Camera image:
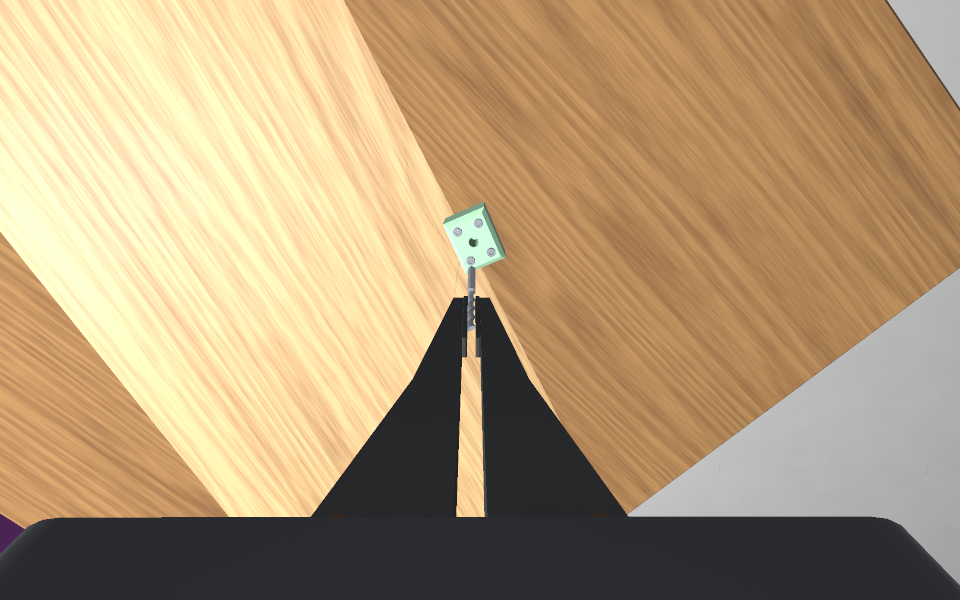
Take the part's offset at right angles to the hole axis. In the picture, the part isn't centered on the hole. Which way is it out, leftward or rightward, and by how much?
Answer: Leftward, 1 mm
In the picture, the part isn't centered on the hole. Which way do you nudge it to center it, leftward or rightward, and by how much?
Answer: Rightward, 1 mm
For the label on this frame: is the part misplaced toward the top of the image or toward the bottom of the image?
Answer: Bottom
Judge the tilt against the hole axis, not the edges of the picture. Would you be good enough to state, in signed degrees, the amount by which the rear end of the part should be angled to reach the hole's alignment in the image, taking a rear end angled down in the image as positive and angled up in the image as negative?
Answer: -3°
